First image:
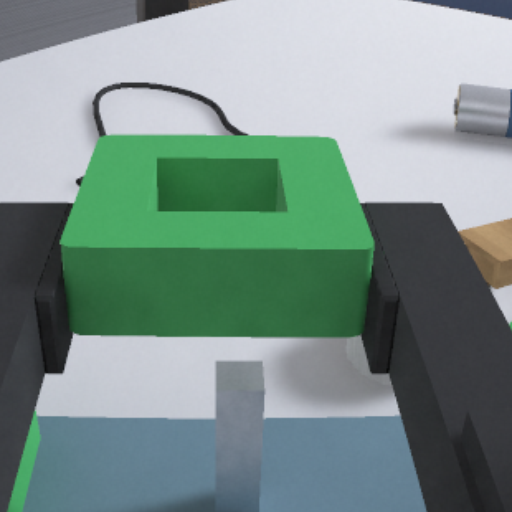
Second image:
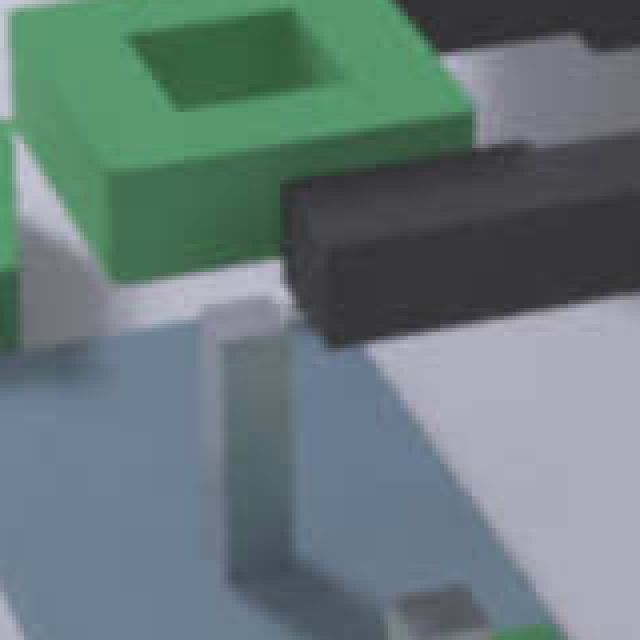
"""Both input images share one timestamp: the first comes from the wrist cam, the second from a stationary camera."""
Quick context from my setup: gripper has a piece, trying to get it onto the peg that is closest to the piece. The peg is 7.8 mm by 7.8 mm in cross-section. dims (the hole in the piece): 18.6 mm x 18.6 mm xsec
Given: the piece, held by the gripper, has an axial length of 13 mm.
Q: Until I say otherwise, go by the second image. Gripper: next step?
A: Move the piece 4.0 mm farther from the camera. Then guide it straight on.
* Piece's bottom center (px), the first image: (216, 263)
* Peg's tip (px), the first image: (239, 375)
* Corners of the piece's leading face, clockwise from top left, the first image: (103, 206), (329, 208), (365, 338), (67, 336)
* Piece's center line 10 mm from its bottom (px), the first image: (217, 203)
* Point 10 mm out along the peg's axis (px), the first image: (240, 324)
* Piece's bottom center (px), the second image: (239, 172)
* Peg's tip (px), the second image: (245, 318)
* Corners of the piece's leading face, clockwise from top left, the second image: (8, 121), (353, 64), (481, 224), (114, 291)
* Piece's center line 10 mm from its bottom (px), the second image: (237, 86)
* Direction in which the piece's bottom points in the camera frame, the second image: [0.00, 0.89, 0.45]
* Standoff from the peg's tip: 19.9 mm
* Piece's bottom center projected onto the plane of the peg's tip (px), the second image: (242, 337)
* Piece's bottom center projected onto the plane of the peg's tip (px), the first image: (216, 369)
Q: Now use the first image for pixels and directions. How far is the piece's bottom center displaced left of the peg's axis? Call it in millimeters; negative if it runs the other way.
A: 3.7
